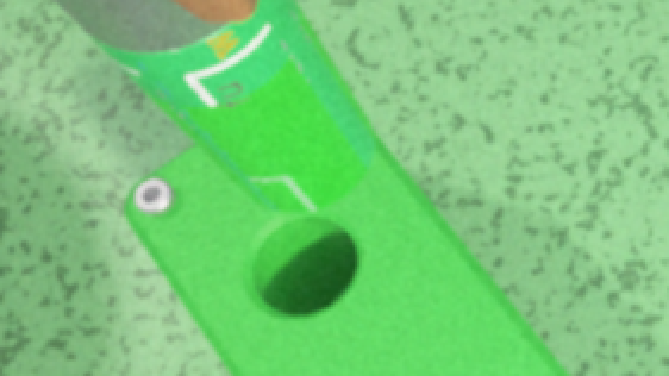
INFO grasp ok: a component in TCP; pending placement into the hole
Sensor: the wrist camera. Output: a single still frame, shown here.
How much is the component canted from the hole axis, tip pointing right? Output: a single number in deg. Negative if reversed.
-1
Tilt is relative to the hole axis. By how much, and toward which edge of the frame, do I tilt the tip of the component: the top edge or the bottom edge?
2° toward the top edge
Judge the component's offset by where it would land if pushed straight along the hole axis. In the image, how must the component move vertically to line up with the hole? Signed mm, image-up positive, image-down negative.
+2 mm
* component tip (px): (305, 151)
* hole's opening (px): (302, 262)
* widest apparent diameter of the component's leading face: 145 px
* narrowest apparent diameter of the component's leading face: 118 px
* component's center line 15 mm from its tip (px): (243, 72)
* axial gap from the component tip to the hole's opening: 40 mm
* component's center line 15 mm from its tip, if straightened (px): (239, 77)
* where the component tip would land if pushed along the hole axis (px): (414, 274)
